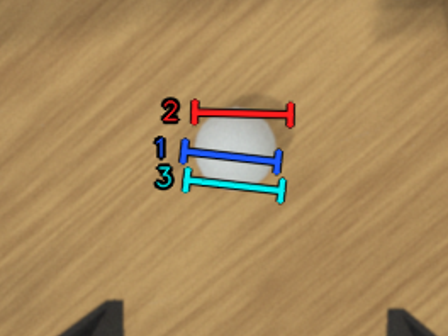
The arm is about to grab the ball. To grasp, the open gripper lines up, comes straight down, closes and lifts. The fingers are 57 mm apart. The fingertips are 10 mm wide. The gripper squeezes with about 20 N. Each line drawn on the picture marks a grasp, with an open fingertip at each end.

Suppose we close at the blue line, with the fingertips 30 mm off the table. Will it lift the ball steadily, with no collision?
Yes.
